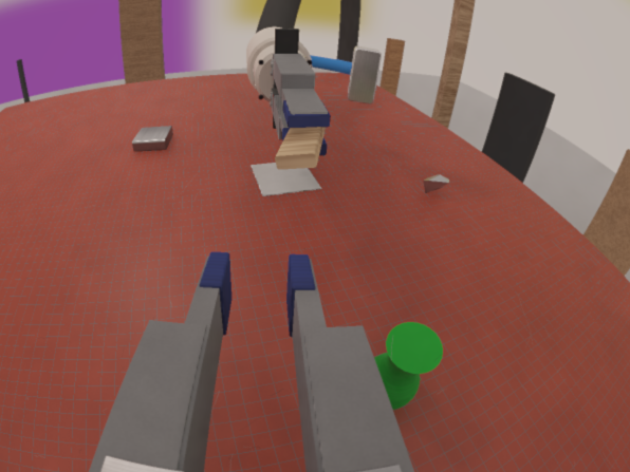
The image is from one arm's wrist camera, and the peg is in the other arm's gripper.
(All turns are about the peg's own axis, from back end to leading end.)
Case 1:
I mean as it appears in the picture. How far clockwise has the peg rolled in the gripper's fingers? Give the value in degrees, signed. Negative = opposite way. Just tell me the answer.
-12.8
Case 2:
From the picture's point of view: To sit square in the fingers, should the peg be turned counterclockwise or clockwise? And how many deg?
12.8° clockwise
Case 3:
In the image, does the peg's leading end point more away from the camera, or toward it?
toward
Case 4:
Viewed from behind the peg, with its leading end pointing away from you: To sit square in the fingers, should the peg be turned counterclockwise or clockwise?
counterclockwise
